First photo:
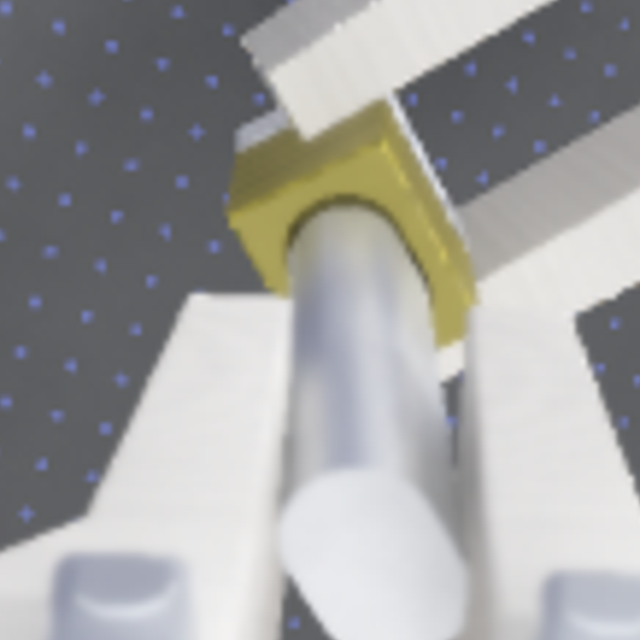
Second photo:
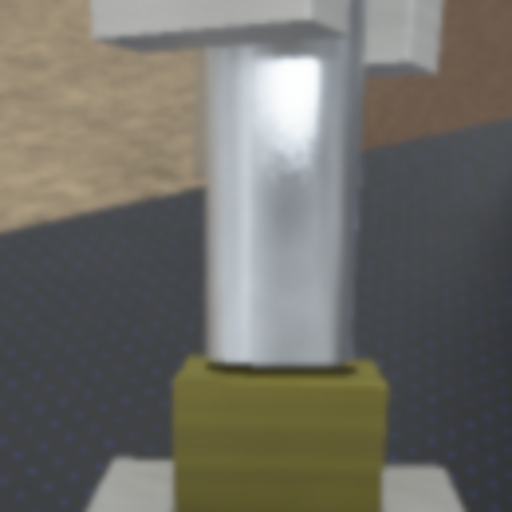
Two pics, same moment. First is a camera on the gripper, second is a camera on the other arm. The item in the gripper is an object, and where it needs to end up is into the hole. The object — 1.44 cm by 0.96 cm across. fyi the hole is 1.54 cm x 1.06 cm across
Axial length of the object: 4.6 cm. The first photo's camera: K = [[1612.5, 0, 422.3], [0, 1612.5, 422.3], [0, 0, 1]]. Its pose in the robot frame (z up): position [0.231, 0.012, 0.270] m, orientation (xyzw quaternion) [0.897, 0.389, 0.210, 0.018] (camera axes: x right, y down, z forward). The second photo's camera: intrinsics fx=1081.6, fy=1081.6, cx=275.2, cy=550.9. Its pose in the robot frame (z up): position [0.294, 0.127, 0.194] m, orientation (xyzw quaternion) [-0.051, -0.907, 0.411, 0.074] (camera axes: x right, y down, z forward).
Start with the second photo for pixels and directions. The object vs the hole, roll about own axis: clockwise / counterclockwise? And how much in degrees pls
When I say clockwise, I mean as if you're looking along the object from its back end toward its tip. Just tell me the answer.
0 deg
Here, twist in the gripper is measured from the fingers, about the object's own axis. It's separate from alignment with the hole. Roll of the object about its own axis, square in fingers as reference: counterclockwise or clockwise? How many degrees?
counterclockwise, 30 deg
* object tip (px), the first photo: (360, 283)
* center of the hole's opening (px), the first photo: (358, 275)
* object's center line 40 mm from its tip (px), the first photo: (373, 517)
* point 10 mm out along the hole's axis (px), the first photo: (361, 321)
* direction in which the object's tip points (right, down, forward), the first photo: [-0.06, -0.45, 0.89]
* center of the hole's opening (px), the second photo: (281, 368)
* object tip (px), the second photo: (278, 356)
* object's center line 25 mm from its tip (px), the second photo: (285, 83)
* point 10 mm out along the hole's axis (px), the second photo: (283, 264)
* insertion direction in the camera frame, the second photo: [-0.02, 0.95, 0.31]
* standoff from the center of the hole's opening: 0.1 cm
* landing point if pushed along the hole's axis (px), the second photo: (278, 368)
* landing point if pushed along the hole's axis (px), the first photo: (360, 278)
